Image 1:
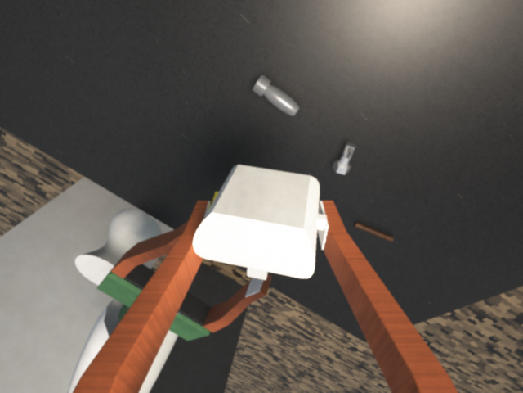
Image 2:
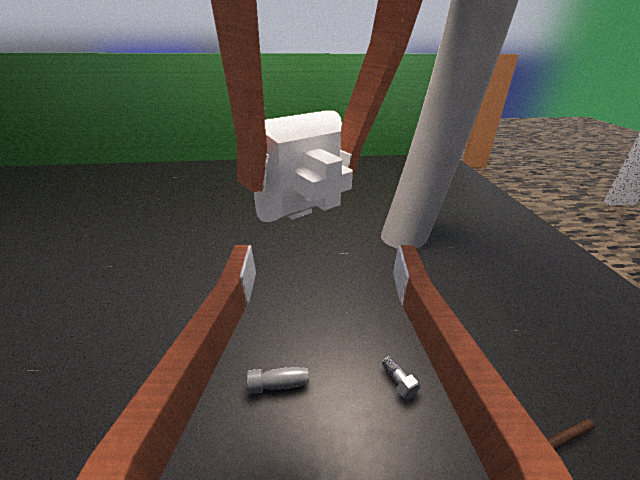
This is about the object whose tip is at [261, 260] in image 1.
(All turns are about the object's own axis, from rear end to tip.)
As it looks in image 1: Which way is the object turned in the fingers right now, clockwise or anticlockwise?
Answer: Clockwise

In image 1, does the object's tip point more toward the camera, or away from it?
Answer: Away
